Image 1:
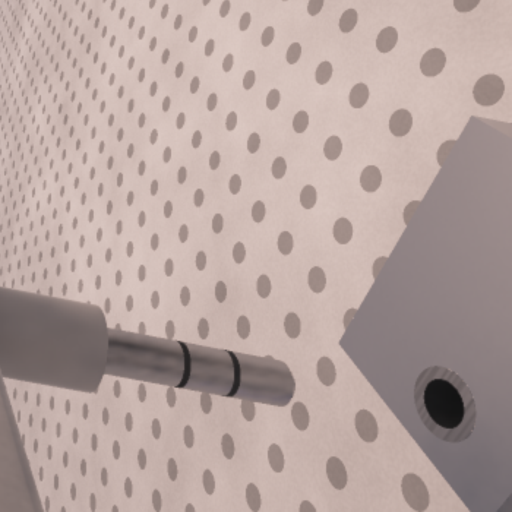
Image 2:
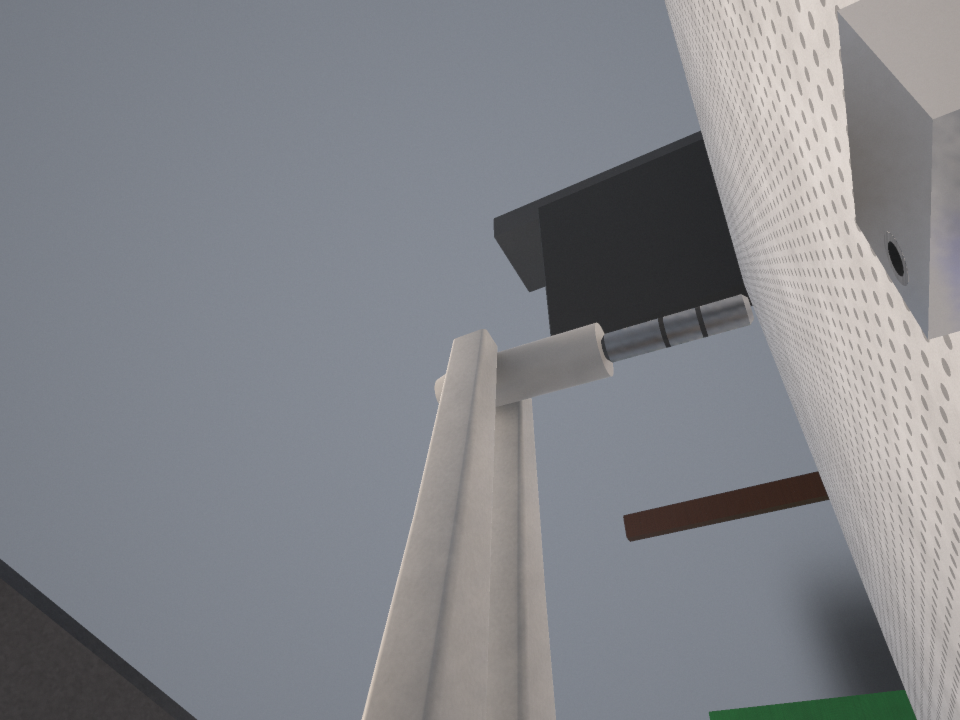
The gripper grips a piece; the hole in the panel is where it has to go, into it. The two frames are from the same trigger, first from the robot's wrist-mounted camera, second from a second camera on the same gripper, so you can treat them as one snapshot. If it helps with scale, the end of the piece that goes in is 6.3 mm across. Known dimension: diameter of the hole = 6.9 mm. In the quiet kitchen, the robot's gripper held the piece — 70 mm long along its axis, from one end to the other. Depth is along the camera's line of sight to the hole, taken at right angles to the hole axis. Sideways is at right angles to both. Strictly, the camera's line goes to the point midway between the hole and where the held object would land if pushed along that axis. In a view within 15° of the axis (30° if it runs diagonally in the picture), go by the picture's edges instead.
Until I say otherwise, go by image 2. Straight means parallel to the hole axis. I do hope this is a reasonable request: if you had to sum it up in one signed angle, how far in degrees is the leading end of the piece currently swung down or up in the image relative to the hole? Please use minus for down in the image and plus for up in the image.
-2°

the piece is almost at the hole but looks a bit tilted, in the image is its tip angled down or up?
its tip is angled down.
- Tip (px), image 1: (285, 384)
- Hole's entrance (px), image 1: (443, 403)
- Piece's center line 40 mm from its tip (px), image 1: (24, 335)
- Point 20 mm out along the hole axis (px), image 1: (322, 385)
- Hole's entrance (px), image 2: (895, 258)
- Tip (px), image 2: (750, 308)
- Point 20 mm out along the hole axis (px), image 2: (781, 295)
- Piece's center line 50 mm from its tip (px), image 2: (519, 373)
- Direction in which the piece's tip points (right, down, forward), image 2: [0.89, -0.27, -0.36]
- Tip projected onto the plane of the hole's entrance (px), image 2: (896, 261)
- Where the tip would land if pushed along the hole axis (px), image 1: (442, 407)
